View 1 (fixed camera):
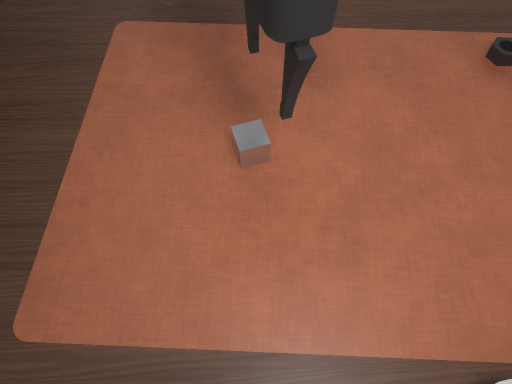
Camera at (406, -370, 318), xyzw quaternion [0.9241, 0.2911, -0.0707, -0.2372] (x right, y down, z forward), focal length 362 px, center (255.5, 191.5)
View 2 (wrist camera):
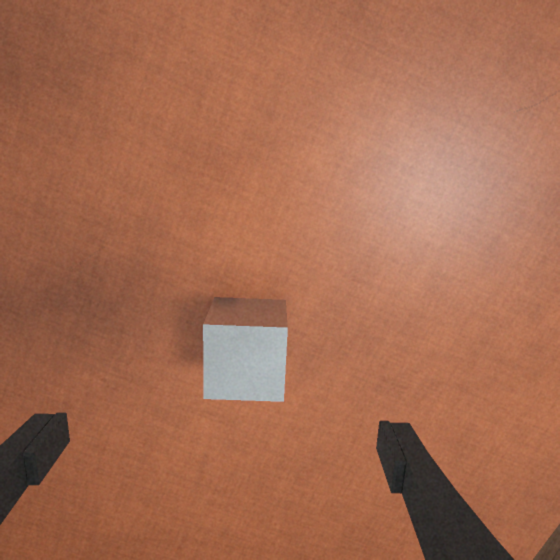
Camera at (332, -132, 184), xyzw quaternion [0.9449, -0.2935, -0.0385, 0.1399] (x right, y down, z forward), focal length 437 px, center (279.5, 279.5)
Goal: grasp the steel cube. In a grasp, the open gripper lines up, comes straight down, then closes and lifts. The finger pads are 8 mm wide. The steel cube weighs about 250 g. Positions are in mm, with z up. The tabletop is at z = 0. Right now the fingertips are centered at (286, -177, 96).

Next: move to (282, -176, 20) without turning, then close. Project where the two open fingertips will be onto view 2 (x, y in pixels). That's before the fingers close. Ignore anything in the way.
(145, 313) and (324, 318)

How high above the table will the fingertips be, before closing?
20 mm

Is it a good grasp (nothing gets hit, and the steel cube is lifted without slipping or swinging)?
Yes

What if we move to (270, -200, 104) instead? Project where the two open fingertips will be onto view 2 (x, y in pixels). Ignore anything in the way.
(70, 546) and (375, 552)

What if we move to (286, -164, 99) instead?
(22, 390) and (349, 399)
